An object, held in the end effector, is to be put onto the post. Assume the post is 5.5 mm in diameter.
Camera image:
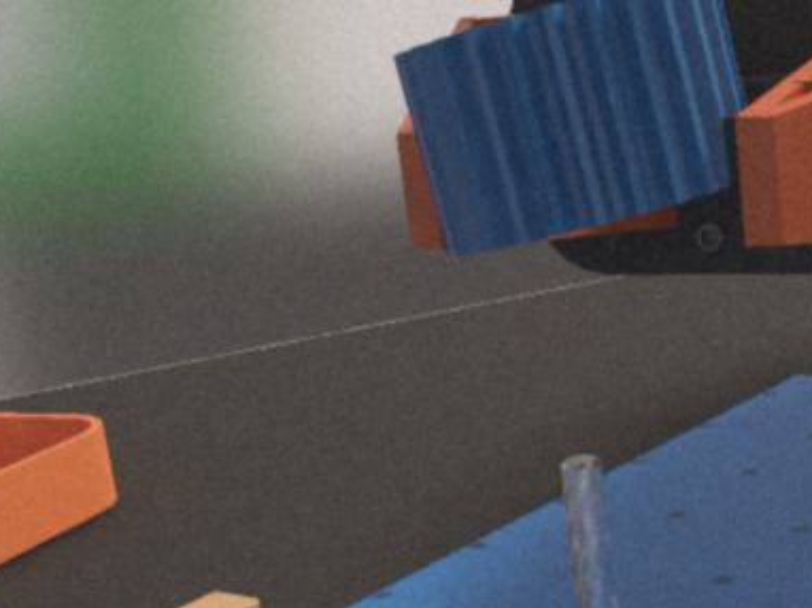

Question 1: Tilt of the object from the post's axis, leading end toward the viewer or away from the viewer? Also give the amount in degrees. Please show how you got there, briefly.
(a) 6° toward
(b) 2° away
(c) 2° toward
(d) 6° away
If it were straight, the object would be seen about 81° from end-on
It's seen about 87° from end-on
Its upper end leans 87 - 81 = 6° away from the viewer, so its leading end points toward the viewer
Answer: a
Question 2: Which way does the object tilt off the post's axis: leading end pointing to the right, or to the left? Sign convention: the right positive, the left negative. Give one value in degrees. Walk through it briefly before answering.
Leading end at [604, 213]
20 mm back along its center line: [559, 40]
If it were straight, that would be at [585, 35]
The difference has a component of 26.4 px to the left
At about 8.89 px/mm, that's 26.4 / 8.89 = 3.0 mm
Its upper end leans asin(3.0 / 20) = 9° that way, so its leading end points to the right
Answer: 9
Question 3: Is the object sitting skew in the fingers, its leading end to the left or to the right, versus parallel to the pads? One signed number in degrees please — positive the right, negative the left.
10
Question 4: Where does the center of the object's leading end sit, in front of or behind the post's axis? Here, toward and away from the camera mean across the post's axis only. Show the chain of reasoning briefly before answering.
Leading end at [604, 213], post at [580, 459]
Gap along the axis ≈ 36.2 mm
Pushed straight on, it lands at [635, 510]
Its miss has a component of 56.7 px toward the viewer
Scale that way ≈ 2.31 px/mm
Offset = 56.7 / 2.31 = 24.5 mm
Answer: in front
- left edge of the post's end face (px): [565, 461]
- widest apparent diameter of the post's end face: 30 px
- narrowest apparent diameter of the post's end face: 8 px
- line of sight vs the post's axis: 74°
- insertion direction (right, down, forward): [0.11, 0.95, 0.31]
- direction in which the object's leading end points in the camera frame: [0.26, 0.94, 0.21]
